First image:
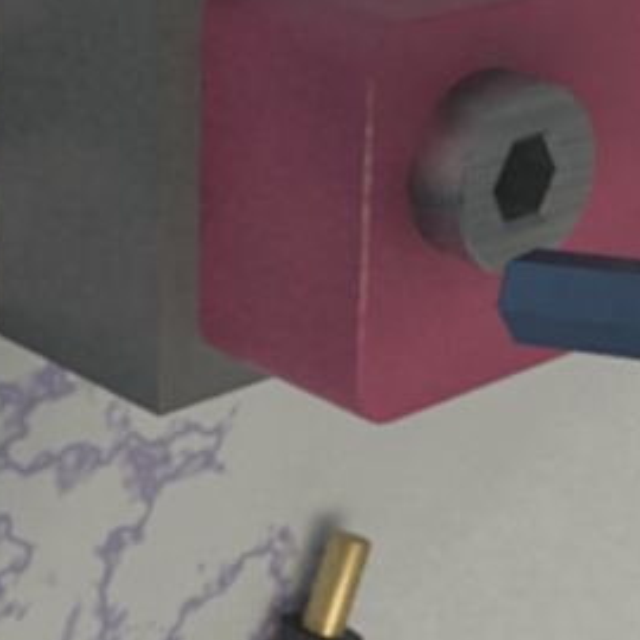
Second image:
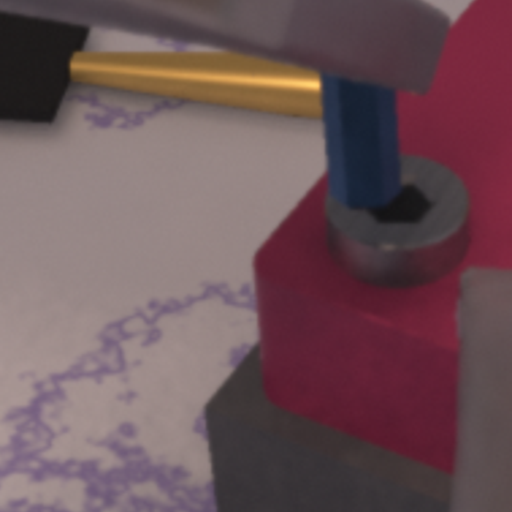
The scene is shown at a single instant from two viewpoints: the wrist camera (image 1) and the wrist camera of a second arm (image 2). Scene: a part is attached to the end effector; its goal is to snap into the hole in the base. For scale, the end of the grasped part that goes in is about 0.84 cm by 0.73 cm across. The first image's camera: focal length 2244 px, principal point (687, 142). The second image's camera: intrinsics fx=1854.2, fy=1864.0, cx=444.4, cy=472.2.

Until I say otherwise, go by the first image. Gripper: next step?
Tilt the part's rear end 12.4° toward the bottom of the picture and 5.5° nearer to the camera, pivoting on its tip. Shift the part 9.7 mm toward the top of the picture and 11.2 mm further from the camera. Then guide it straight in.
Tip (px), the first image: (520, 294)
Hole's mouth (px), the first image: (531, 181)
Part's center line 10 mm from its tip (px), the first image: (622, 307)
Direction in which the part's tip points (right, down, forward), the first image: [-0.87, -0.07, 0.48]
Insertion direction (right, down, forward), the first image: [-0.77, -0.25, 0.59]
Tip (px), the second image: (365, 196)
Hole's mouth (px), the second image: (397, 198)
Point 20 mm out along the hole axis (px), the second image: (396, 65)
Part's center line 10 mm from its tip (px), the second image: (360, 115)
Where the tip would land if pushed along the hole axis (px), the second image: (367, 277)
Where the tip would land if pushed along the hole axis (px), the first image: (416, 253)

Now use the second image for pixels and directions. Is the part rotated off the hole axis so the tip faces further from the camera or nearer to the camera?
Nearer

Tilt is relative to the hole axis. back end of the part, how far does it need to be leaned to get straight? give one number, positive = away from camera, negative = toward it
-13.3°
